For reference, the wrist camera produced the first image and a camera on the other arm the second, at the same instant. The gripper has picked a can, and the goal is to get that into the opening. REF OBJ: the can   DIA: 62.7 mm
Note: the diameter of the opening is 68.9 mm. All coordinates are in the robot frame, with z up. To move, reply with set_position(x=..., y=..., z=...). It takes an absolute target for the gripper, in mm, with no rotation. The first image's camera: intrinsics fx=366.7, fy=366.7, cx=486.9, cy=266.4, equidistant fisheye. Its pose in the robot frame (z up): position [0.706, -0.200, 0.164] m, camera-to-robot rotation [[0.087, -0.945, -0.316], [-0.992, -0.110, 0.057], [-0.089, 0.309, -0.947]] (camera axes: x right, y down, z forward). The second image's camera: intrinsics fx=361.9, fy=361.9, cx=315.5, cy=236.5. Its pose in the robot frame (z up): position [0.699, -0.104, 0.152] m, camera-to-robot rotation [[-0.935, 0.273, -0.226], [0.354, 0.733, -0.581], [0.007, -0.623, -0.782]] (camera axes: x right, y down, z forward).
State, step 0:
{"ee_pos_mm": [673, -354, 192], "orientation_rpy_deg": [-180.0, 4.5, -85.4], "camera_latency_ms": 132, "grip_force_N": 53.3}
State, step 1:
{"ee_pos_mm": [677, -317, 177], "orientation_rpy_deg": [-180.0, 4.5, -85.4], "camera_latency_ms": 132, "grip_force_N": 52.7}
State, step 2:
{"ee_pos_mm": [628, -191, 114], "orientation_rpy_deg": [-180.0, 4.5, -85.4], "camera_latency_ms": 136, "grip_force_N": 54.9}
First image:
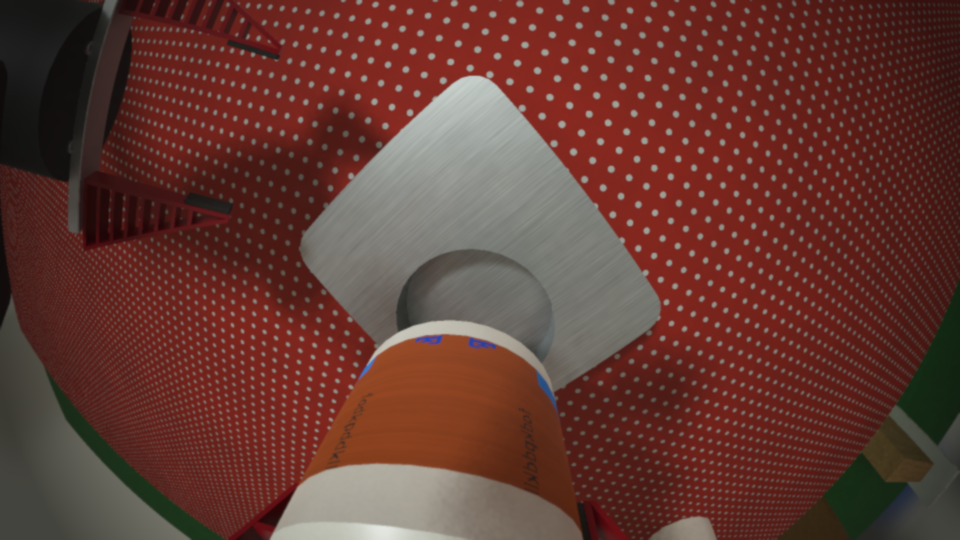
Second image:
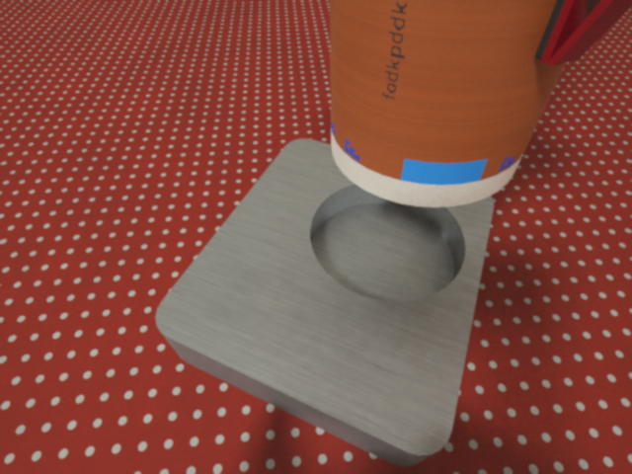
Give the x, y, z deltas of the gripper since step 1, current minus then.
[-49, 126, -63]
